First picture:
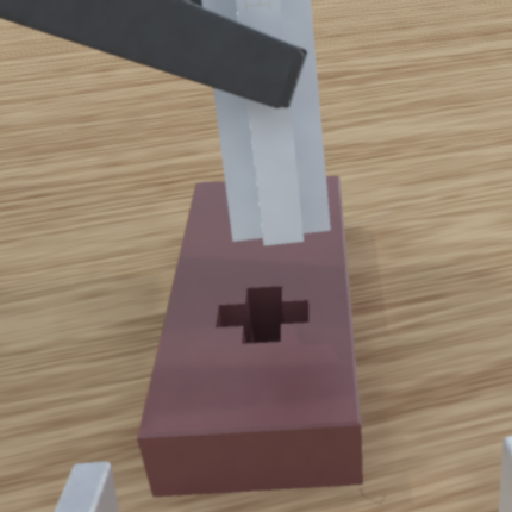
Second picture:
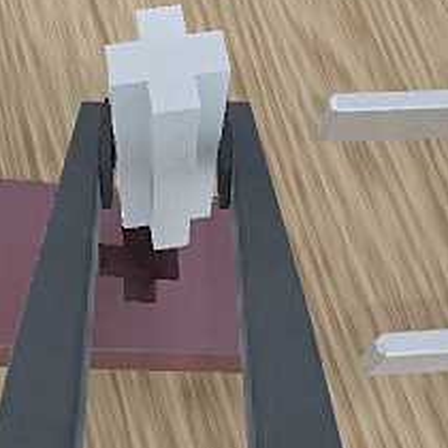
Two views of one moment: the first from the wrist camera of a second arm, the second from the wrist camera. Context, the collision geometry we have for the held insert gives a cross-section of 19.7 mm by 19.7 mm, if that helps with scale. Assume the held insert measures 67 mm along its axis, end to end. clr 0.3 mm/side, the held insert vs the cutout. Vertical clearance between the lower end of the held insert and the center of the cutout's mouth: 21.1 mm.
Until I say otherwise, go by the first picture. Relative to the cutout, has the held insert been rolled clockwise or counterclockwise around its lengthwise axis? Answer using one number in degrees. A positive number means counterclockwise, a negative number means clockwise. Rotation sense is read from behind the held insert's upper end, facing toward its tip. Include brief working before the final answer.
Across its tip, its midline runs from (232, 236) to (328, 225)
Matched to the cutout, that would run from (233, 235) to (328, 227)
So it's rolled about 6° counterclockwise
Final answer: +6
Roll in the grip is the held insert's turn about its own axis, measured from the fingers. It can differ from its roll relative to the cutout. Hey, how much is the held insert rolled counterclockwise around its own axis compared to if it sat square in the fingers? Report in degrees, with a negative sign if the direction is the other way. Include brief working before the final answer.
Across its tip, its midline runs from (232, 236) to (328, 225)
Square in the fingers, that would run from (233, 234) to (328, 227)
So it's rolled about 9° counterclockwise
Final answer: +9
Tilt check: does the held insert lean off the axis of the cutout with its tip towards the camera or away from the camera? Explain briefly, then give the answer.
If it were straight, the held insert would be seen about 59° from end-on
It's seen about 76° from end-on
Its upper end leans 76 - 59 = 17° away from the camera, so its tip points towards the camera
Final answer: towards
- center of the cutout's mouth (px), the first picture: (263, 313)
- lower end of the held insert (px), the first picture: (280, 231)
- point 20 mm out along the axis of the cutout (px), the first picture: (253, 236)
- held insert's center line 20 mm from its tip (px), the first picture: (270, 133)
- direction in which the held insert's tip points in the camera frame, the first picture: [0.08, 0.94, 0.32]
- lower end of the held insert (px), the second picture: (164, 206)
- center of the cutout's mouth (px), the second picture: (139, 262)
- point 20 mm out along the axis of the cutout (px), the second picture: (163, 231)
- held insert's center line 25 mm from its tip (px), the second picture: (165, 162)
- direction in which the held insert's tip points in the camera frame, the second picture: [-0.01, 0.44, 0.90]
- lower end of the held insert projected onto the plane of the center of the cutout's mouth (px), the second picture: (138, 240)
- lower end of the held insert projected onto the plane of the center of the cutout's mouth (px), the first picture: (288, 312)
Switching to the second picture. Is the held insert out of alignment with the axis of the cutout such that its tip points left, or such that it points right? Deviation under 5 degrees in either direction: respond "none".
right
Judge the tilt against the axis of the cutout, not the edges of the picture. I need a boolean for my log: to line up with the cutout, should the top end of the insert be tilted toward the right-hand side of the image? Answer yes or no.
yes
